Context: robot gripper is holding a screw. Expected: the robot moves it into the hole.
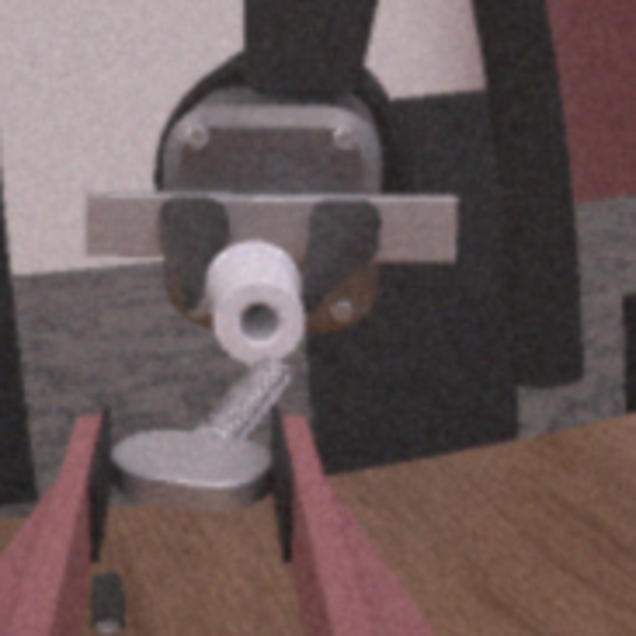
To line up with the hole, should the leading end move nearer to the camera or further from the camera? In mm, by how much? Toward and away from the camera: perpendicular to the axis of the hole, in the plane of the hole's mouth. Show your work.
Leading end at (272, 373), hole at (259, 323)
Gap along the axis ≈ 28.7 mm
Pushed straight in, it lands at (261, 318)
Its miss has a component of 4.8 px nearer to the camera
Scale that way ≈ 5.55 px/mm
Offset = 4.8 / 5.55 = 0.9 mm
Answer: further, 0.9 mm

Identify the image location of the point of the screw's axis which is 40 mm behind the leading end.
(176, 486)

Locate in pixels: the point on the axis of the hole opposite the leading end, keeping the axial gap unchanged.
(270, 379)

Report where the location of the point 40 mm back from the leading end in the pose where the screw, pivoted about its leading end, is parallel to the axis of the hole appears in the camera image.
(295, 485)
